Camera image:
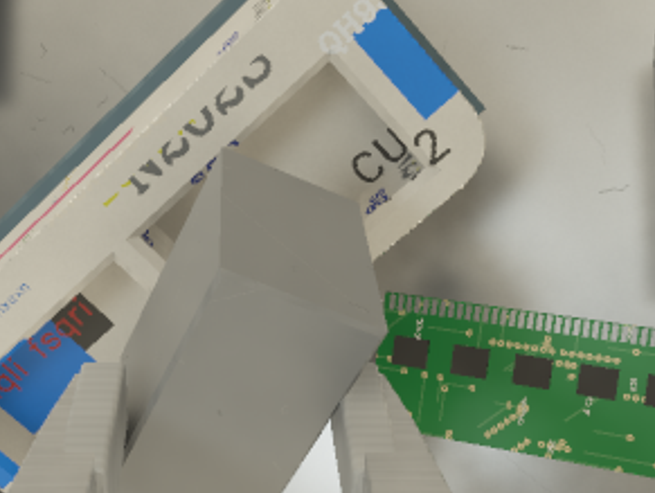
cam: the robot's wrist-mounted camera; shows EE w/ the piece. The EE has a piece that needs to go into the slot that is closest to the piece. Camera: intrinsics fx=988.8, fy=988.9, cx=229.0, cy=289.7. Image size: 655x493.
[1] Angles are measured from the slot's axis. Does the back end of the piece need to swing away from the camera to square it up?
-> No
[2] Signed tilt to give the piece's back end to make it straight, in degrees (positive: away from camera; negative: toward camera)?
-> -9°
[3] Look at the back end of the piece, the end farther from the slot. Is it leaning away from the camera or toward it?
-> Away
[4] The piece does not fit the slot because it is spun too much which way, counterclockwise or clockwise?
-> counterclockwise
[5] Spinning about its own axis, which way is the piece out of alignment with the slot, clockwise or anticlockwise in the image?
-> It's out anticlockwise.
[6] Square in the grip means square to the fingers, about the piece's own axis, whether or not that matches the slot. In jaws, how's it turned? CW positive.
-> +24°
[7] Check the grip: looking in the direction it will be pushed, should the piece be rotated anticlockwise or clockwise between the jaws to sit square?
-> It should be rotated anticlockwise between the jaws.
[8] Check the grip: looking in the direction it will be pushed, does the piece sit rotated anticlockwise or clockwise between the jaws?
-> It sits rotated clockwise between the jaws.
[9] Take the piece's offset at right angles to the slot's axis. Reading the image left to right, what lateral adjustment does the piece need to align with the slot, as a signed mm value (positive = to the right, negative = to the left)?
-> +10.8 mm
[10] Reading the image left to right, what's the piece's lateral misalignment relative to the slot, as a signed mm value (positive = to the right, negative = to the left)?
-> -10.8 mm
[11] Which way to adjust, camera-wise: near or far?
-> Near.
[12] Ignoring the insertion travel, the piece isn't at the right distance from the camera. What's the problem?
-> It's too far from the camera.
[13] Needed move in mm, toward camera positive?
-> 9.4 mm
